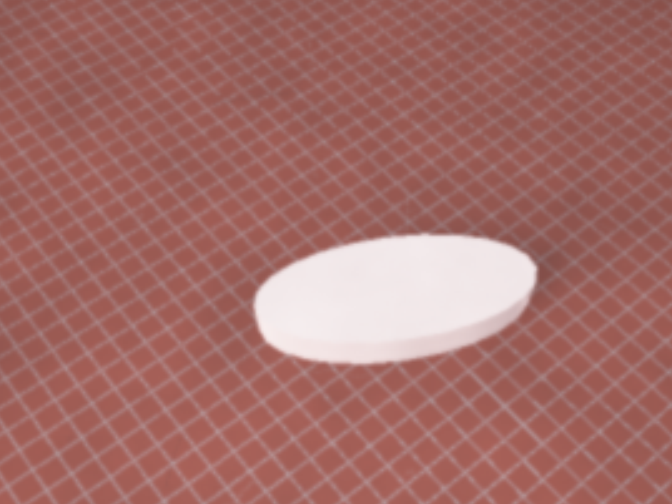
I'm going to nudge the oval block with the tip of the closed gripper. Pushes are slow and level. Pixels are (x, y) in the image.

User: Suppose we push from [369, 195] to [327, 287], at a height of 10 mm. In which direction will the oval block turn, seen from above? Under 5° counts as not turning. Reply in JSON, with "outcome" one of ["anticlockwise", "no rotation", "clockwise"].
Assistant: {"outcome": "anticlockwise"}
